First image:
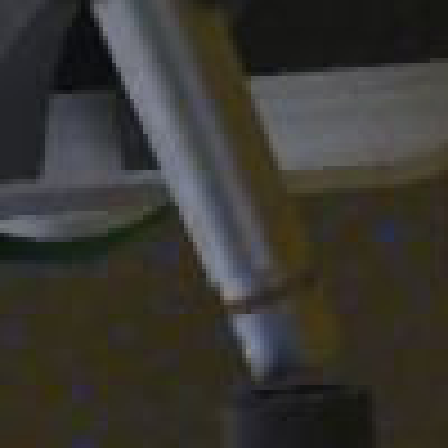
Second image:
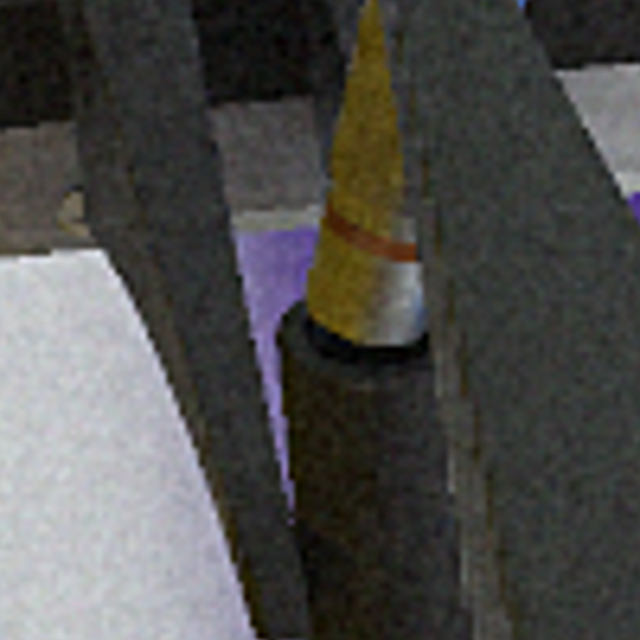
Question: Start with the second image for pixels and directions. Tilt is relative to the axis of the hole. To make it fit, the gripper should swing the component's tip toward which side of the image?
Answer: Right
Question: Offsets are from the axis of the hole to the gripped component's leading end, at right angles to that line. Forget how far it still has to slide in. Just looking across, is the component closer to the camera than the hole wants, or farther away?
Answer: closer
